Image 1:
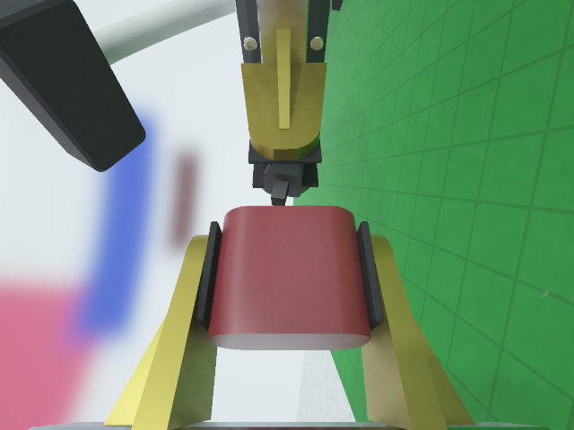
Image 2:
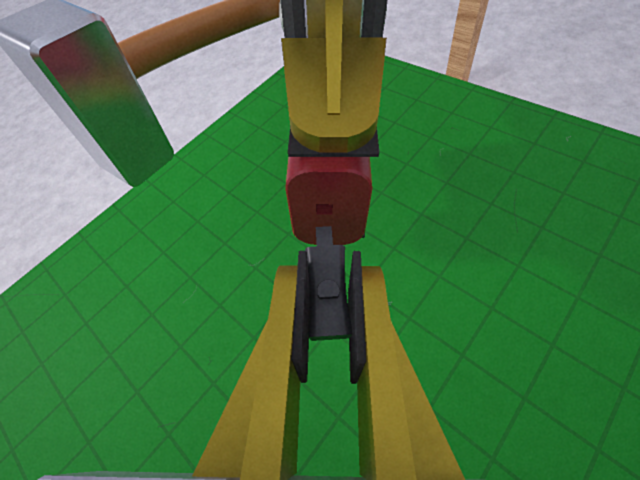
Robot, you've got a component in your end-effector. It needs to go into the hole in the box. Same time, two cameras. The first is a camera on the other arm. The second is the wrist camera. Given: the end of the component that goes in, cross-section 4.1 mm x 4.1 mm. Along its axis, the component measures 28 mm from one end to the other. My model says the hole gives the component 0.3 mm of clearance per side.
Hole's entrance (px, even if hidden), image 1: (281,224)
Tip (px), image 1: (277,202)
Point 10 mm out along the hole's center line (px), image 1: (282,196)
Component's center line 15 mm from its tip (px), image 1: (287,167)
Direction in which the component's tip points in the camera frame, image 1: [-0.18, 0.79, -0.59]
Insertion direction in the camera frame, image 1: [0.00, 0.84, -0.54]
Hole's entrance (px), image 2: (324,209)
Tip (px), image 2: (323,229)
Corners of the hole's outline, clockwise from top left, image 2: (315,204), (332,204), (332,214), (316,214)
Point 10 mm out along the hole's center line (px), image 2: (323,239)
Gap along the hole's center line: 7.7 mm
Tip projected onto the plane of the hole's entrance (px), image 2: (324,206)
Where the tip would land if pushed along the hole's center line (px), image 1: (277,224)
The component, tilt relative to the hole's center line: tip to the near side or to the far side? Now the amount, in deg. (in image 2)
Near side, 11°
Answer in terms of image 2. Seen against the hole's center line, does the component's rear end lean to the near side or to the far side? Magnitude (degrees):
Far side, 11°
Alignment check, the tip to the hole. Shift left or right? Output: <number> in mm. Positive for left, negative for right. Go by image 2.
-0.1
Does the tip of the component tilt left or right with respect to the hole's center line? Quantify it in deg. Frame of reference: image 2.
Left, 5°
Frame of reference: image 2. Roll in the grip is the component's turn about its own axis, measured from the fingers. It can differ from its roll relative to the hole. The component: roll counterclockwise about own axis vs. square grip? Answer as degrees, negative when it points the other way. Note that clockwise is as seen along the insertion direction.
0
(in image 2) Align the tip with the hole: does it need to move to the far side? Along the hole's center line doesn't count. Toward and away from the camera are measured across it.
Yes
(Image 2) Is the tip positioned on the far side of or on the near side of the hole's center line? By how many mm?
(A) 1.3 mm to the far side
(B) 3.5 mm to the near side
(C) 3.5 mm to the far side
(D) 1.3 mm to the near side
D
